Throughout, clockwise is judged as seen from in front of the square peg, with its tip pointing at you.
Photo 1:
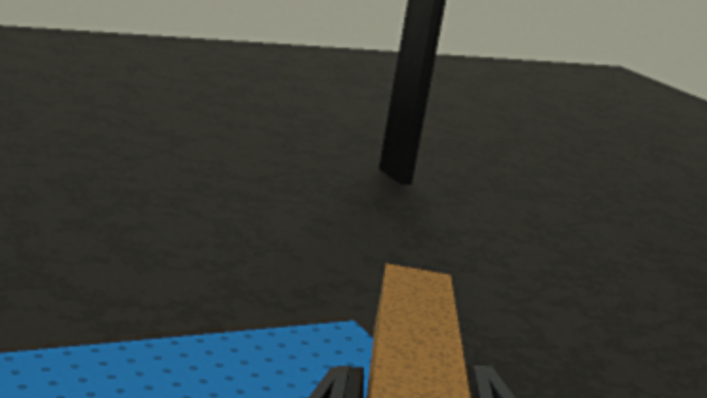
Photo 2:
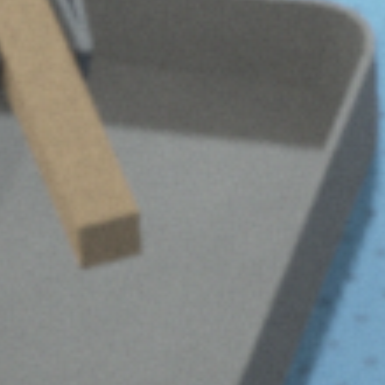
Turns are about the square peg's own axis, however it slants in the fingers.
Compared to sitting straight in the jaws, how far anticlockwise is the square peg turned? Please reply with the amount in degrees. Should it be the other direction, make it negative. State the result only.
10.3
